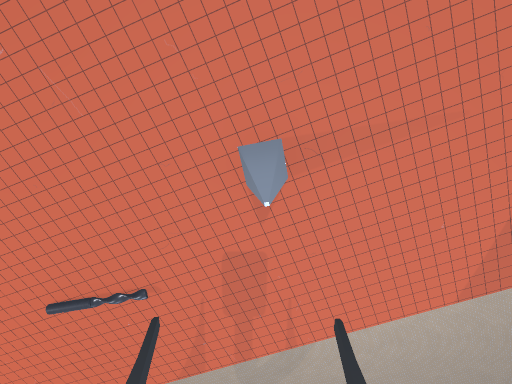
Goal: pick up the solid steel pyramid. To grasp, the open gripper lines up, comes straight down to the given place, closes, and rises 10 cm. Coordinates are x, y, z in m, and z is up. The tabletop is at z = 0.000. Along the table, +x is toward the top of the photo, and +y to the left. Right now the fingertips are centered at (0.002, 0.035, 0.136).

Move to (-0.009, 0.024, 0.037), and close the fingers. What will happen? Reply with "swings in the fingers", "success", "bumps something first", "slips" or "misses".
misses
